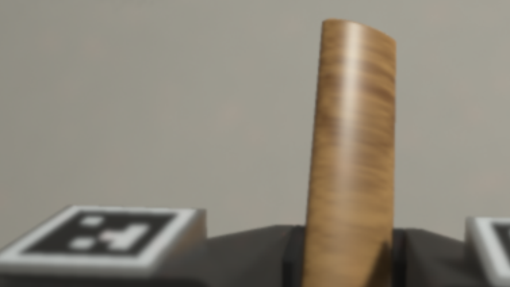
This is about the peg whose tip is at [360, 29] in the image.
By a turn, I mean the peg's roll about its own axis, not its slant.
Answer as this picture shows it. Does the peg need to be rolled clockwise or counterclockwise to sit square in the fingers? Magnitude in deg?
27° counterclockwise

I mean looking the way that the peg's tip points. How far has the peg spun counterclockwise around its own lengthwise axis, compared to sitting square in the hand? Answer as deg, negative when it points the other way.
-27

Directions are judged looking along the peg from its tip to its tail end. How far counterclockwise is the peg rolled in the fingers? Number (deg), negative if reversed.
27

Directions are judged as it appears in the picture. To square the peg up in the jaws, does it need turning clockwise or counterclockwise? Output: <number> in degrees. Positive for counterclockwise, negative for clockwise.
27
